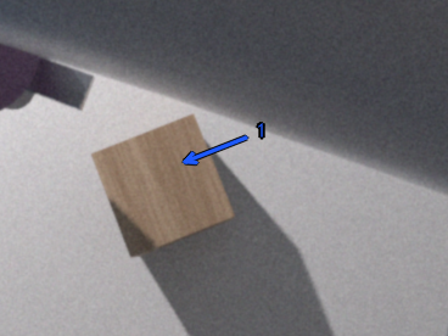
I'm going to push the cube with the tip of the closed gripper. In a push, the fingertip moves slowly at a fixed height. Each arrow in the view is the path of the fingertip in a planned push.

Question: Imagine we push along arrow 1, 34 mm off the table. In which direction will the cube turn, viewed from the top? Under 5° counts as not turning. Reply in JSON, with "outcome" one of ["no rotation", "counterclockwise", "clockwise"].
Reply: {"outcome": "counterclockwise"}

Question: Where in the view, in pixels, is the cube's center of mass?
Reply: [165, 188]

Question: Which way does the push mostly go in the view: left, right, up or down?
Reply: left

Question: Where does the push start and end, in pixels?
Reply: From [245, 137] to [185, 161]
